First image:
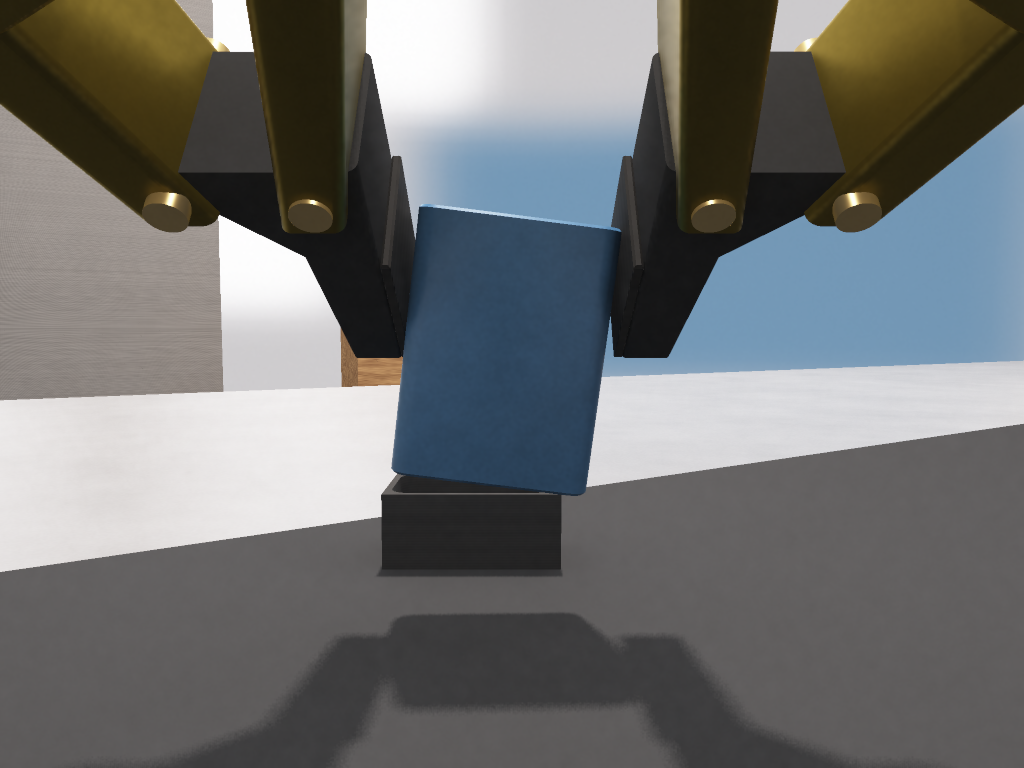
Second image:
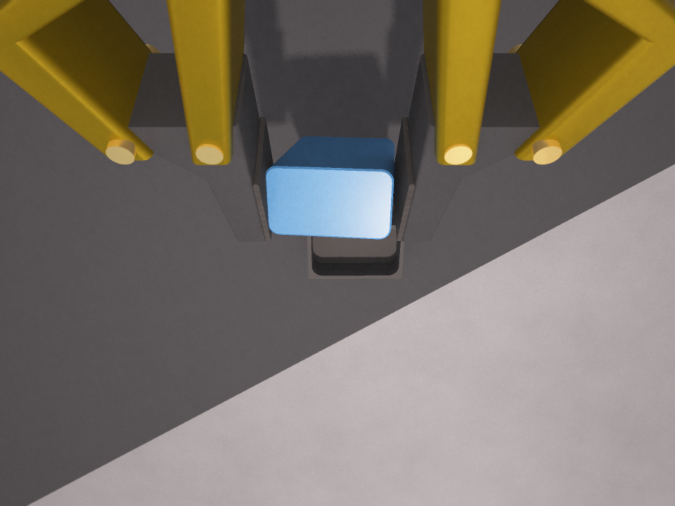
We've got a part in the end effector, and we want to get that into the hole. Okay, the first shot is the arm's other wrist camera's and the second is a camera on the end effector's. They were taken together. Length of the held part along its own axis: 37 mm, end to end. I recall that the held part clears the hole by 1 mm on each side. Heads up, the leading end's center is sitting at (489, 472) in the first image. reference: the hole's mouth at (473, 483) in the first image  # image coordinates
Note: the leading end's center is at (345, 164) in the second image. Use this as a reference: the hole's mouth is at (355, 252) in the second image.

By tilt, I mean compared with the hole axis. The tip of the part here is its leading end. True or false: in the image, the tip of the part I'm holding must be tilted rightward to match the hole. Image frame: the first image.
True
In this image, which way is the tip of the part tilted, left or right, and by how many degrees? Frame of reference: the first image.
Left, 7.0 degrees
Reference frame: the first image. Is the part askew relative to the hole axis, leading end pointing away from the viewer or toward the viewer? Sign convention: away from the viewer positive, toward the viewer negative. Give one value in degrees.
3.3
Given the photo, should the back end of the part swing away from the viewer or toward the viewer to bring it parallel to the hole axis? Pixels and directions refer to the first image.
Away
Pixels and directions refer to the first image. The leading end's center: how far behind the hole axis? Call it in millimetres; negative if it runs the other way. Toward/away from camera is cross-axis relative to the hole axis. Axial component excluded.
-32.5
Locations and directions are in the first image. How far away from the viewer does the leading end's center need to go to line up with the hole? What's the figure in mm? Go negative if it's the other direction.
32.5
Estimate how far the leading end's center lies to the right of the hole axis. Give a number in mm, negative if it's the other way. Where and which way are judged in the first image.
2.6
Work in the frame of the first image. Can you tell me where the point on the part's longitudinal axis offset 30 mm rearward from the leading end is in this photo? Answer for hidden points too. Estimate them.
(514, 268)
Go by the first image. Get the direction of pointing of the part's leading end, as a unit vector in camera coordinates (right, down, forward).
[-0.12, 0.98, 0.12]
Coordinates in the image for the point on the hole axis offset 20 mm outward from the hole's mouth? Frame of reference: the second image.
(358, 283)
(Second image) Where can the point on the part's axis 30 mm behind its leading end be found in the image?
(332, 194)
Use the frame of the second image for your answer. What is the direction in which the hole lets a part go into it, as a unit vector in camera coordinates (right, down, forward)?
[0.00, -0.46, 0.89]
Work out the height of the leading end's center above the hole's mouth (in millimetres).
8.1 mm
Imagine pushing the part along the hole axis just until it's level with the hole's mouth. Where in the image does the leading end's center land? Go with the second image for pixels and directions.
(344, 157)
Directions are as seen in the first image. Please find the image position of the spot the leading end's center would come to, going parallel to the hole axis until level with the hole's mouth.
(489, 527)
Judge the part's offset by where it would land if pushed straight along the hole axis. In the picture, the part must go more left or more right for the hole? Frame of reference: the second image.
More right
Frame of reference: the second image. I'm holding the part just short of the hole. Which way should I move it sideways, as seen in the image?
Right.
